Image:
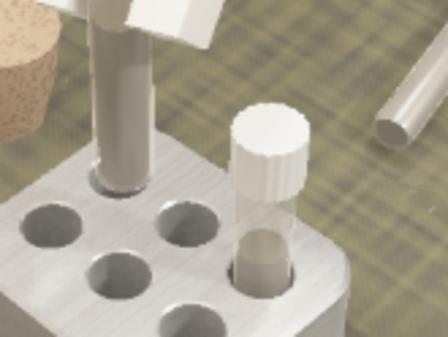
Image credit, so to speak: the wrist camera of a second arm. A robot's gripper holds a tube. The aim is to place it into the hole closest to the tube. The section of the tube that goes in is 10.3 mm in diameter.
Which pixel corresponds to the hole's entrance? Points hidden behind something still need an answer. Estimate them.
(119, 274)
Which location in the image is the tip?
(124, 173)
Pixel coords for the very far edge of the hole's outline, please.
(118, 250)
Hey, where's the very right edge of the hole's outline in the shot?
(151, 273)
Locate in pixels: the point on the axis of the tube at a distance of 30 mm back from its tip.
(120, 43)
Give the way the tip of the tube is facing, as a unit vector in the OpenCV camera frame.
[0.12, 0.69, 0.71]
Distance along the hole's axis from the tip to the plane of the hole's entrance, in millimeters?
23.3 mm
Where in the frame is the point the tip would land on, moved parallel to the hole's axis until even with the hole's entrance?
(127, 261)
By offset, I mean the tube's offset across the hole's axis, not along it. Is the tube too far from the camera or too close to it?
Too far from the camera, by 3.2 mm.
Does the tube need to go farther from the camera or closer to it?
Closer to the camera, by 3.2 mm.
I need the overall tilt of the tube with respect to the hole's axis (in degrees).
0 deg
